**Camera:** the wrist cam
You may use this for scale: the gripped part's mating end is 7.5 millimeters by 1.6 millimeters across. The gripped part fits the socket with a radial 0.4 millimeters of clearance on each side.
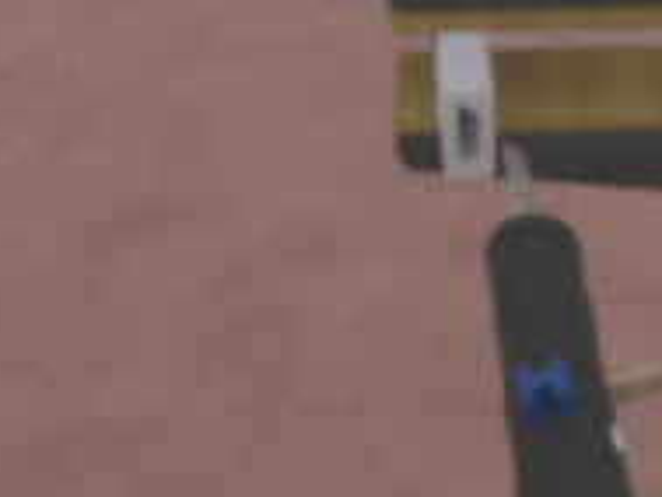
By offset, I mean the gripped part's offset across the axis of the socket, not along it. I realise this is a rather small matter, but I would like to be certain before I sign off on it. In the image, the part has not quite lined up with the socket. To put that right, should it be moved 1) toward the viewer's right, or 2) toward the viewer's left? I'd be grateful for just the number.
2
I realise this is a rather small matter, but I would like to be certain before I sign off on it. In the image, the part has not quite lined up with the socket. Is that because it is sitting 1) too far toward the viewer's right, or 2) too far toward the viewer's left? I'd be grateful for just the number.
1
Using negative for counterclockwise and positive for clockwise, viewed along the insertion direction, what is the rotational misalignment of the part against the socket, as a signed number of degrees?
-16°
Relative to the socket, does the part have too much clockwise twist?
No.
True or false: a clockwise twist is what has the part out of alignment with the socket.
False
